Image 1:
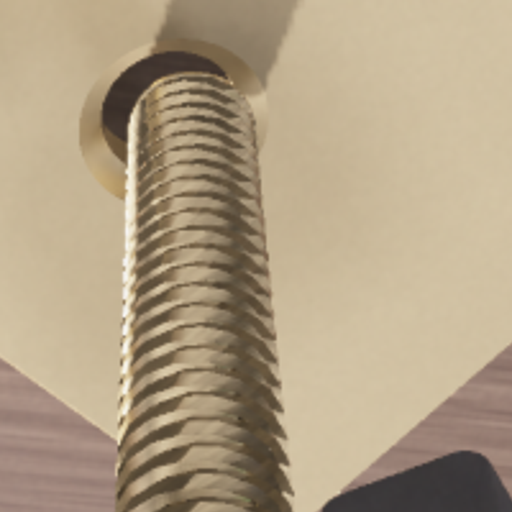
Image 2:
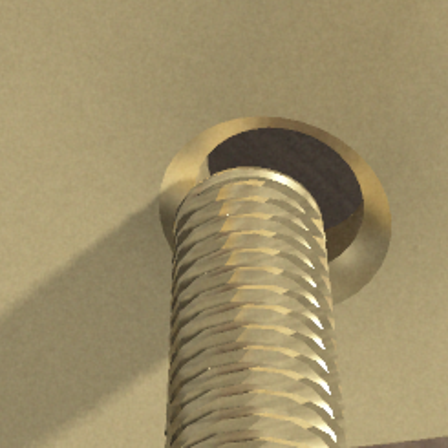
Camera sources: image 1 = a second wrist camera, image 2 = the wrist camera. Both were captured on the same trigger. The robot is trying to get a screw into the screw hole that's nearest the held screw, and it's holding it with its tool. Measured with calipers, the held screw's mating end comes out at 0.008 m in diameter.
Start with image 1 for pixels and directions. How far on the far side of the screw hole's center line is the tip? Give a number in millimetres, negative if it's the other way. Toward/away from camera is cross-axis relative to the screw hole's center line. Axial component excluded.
0
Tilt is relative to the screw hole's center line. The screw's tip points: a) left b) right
b
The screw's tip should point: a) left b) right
a
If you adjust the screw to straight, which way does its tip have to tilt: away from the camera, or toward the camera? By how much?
Away from the camera, 2 degrees
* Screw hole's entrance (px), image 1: (174, 126)
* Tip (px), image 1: (192, 121)
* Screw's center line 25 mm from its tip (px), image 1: (201, 420)
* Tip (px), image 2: (248, 227)
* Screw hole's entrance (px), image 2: (273, 218)
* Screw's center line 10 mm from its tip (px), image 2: (252, 348)
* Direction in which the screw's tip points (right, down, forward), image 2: [0.01, -0.45, 0.89]
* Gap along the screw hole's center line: 1 mm
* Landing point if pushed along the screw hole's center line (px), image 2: (251, 218)
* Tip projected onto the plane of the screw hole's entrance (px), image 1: (189, 115)
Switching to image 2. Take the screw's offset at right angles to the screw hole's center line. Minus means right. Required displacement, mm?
-1 mm
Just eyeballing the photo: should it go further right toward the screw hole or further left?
It should go further right.
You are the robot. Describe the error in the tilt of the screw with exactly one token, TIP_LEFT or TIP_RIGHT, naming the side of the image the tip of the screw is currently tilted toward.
TIP_LEFT
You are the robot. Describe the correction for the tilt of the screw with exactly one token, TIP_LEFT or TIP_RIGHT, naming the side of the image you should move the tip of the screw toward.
TIP_RIGHT
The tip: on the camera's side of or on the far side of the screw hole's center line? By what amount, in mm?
0 mm
